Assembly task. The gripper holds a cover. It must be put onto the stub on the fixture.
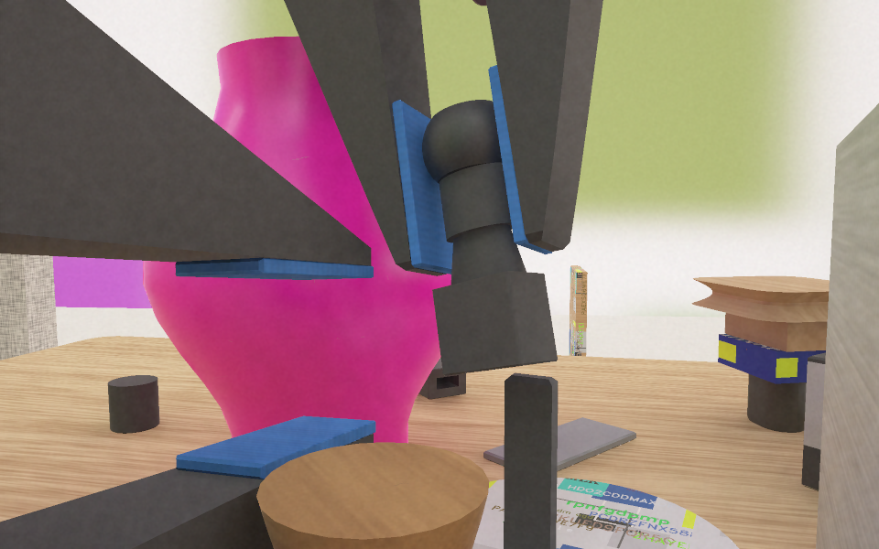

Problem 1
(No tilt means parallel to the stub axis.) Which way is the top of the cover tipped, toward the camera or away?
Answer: away
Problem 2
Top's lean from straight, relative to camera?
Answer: 13.5° away from the camera.
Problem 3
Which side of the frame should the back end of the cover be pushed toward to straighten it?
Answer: Right
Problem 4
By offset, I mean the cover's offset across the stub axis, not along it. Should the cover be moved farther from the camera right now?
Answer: Yes
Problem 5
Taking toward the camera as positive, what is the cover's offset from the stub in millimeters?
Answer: 7.0 mm
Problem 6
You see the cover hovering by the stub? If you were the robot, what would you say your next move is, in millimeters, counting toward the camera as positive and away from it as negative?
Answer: -7.0 mm
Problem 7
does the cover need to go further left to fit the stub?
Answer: no
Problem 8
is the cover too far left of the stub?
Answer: yes
